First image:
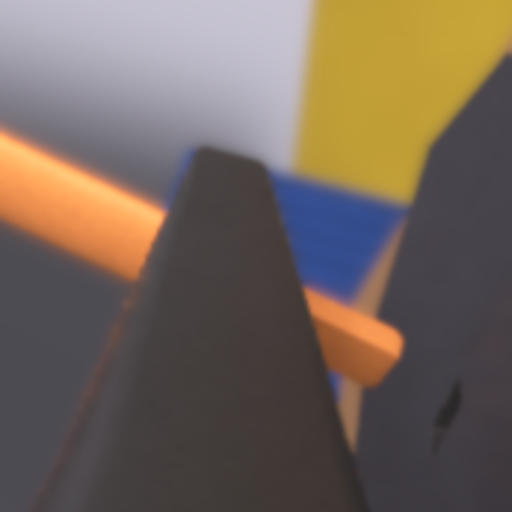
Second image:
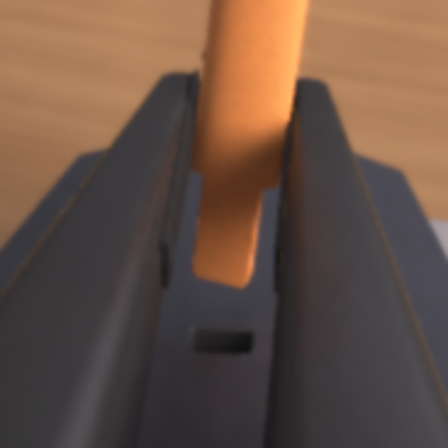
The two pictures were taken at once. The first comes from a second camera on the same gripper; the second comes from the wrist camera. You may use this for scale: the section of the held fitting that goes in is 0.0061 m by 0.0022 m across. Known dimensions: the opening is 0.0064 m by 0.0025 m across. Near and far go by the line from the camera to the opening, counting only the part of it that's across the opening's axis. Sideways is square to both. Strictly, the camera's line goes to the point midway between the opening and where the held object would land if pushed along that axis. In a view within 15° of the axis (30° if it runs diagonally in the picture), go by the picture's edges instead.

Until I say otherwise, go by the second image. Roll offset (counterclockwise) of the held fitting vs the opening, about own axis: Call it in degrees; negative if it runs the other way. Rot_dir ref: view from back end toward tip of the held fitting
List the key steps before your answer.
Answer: Across its tip, its midline runs from [197, 269] to [244, 281]
Matched to the opening, that would run from [196, 272] to [245, 278]
So it's rolled about 9° clockwise
=> -9

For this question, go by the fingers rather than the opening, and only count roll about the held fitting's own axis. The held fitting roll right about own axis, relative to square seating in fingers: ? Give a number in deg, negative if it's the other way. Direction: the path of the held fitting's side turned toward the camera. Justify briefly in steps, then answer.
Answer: Across its tip, its midline runs from [197, 269] to [244, 281]
Square in the fingers, that would run from [196, 272] to [245, 278]
So it's rolled about 8° left
=> -8

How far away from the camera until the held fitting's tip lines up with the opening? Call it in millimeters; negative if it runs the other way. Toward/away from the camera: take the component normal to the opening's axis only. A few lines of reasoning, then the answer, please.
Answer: The second image: tip at [220, 275], opening at [221, 340]
The first image: tip at [388, 363], opening at [445, 415]
Let g be the gap along the axis, d the offset away from the second image's camera, and s the offset to the right in the second image
s ≈ 0.1 mm
In the second image it looks 6.0 mm out along the axis: 0.56 g + 0.83 d = 6.0
In the first image it looks 5.3 mm out along the axis: 0.95 g + 0.22 d - 0.2 s = 5.3
Solving: g = 4.7 mm, d = 4.1 mm
=> -4.1

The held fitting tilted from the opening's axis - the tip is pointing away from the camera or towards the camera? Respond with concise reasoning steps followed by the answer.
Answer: If it were straight, the held fitting would be seen about 36° from end-on
It's seen about 45° from end-on
Its back end leans 45 - 36 = 9° away from the camera, so its tip points towards the camera
=> Towards

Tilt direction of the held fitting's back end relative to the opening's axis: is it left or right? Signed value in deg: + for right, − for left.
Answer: +7

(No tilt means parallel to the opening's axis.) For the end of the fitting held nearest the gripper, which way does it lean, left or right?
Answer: right
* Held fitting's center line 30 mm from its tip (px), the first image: [61, 206]
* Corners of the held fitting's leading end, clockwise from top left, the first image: [403, 337], [398, 357], [374, 388], [378, 368]
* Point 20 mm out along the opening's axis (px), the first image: [205, 357]
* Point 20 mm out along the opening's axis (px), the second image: [219, 207]
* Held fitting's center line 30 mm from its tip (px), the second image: [254, 31]
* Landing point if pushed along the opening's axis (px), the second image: [221, 304]
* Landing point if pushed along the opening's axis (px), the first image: [441, 376]

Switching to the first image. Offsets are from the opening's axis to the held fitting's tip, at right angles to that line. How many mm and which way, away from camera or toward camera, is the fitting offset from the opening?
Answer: 3.0 mm away from the camera.

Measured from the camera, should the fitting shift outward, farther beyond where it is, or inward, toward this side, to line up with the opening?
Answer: Inward
